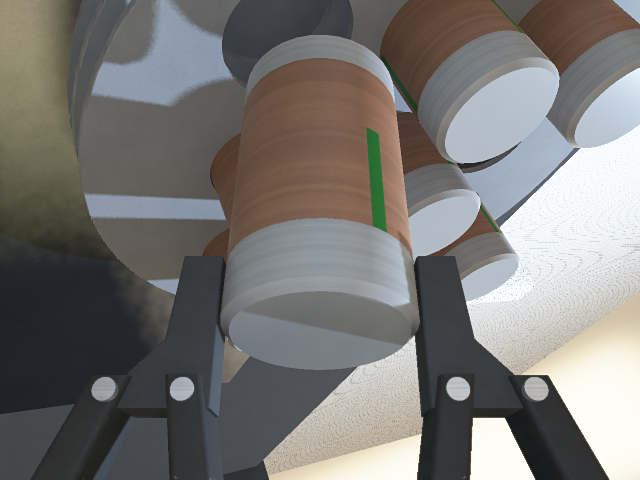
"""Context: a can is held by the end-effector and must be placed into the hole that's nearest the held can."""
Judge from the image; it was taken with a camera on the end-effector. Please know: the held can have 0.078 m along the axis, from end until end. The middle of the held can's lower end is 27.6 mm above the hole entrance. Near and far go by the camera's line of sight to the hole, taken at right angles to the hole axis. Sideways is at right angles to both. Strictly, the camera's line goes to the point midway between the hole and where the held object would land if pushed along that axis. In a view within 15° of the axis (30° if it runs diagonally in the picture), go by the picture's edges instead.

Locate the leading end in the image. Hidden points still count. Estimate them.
[320, 94]

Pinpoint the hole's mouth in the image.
[289, 39]

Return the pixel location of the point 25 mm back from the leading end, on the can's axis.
[320, 156]

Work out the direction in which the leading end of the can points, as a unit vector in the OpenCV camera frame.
[0.00, -0.82, 0.57]

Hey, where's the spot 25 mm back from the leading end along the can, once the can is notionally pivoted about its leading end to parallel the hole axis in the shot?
[352, 153]

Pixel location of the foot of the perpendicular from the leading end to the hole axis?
[319, 94]

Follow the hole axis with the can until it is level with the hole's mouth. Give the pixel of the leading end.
[289, 39]

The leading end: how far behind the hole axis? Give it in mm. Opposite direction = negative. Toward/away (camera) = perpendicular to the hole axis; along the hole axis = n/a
0.0

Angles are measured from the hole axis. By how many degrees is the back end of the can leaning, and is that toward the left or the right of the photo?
19°, toward the left.

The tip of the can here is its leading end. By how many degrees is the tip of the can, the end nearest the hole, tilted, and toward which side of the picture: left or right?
19° to the right

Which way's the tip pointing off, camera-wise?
Away from the camera.

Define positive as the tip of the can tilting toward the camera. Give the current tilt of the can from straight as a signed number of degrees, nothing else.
-9
